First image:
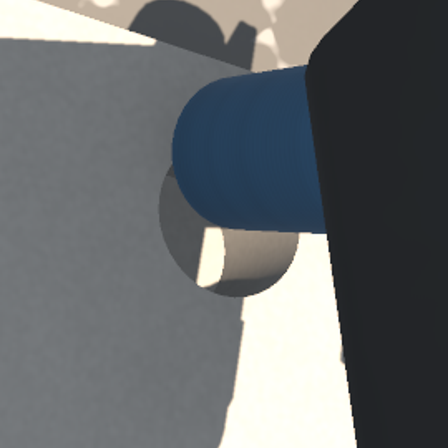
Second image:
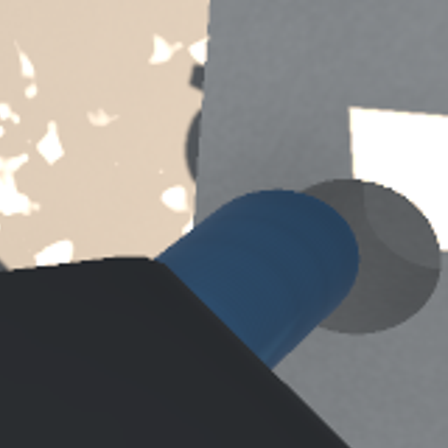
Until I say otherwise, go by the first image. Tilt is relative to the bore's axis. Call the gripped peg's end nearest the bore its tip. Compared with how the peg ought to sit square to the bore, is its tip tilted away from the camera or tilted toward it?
Away from the camera

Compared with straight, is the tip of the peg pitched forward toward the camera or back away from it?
The tip is pitched back away from the camera.

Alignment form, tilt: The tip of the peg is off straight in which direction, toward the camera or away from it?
The tip is off straight by 5° away from the camera.

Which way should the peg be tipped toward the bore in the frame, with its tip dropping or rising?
dropping

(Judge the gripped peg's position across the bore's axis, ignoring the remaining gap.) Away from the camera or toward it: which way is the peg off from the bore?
away

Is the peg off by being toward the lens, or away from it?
Away from the lens, 2.3 mm.

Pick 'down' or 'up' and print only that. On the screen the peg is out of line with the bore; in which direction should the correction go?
down

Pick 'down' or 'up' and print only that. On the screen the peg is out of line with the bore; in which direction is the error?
up
